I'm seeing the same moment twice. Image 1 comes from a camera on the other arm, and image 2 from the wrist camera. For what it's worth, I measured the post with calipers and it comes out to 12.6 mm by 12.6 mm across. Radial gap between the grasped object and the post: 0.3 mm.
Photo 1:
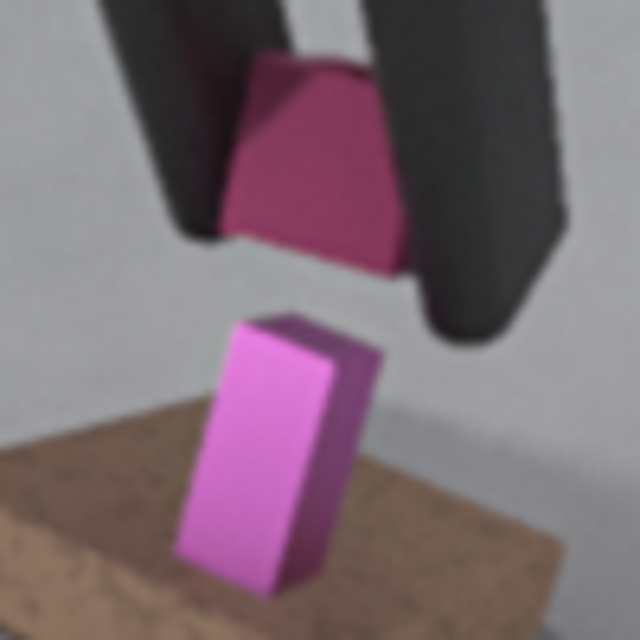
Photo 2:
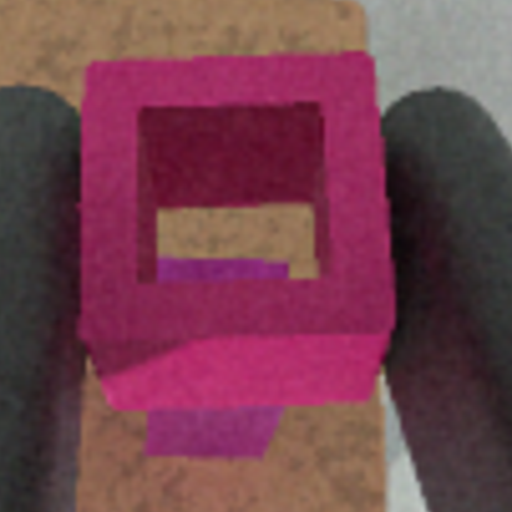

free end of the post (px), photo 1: (312, 336)
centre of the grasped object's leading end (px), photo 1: (346, 248)
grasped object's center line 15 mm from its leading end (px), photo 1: (374, 114)
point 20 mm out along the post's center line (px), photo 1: (362, 164)
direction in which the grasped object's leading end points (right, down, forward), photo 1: [-0.21, 0.97, 0.14]
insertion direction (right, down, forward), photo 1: [-0.28, 0.94, 0.17]
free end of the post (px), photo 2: (219, 324)
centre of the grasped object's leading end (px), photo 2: (237, 281)
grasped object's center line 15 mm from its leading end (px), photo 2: (233, 212)
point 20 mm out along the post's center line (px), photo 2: (235, 247)
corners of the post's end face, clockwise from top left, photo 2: (151, 256), (288, 260), (290, 395), (147, 392)
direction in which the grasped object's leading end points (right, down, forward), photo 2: [0.03, 0.42, 0.91]
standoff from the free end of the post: 11 mm
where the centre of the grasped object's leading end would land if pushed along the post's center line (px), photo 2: (228, 319)
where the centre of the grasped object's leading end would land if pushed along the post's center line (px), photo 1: (321, 338)

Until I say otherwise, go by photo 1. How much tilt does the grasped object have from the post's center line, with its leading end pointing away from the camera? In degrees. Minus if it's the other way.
-2

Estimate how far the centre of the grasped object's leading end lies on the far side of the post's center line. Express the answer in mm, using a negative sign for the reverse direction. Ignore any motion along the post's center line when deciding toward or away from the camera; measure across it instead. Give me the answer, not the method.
0

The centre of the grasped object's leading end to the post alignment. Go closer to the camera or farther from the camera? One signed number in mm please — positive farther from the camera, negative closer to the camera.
0

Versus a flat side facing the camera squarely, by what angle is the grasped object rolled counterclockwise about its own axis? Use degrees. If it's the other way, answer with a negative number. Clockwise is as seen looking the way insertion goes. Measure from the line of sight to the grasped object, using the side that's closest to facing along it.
-24

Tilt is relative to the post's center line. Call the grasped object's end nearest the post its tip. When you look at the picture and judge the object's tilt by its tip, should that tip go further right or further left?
The tip should go further left.

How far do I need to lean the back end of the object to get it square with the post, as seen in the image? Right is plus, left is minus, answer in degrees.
5°
